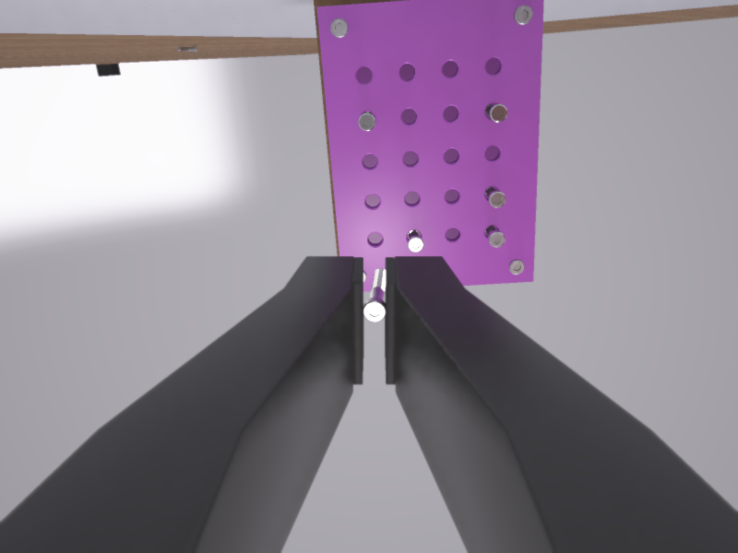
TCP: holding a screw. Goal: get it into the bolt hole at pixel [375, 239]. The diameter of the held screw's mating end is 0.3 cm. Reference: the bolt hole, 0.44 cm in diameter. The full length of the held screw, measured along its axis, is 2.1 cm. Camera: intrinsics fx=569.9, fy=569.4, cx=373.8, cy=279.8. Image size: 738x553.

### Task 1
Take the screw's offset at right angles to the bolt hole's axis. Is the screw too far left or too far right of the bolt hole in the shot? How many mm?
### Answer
Right, 1.2 mm
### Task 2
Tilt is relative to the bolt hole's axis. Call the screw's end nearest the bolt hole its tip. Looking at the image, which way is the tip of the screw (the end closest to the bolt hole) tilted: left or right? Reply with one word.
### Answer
right
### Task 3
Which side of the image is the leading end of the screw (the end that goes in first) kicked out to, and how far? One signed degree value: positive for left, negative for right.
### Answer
-4°
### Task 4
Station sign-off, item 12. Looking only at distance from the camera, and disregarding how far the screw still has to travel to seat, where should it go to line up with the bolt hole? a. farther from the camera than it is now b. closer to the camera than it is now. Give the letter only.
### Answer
a
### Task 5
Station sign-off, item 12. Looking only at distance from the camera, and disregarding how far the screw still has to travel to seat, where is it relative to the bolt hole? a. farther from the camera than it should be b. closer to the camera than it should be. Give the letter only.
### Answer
b
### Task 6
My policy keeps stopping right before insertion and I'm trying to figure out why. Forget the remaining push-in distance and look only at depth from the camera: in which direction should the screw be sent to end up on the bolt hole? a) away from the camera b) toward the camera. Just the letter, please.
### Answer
a
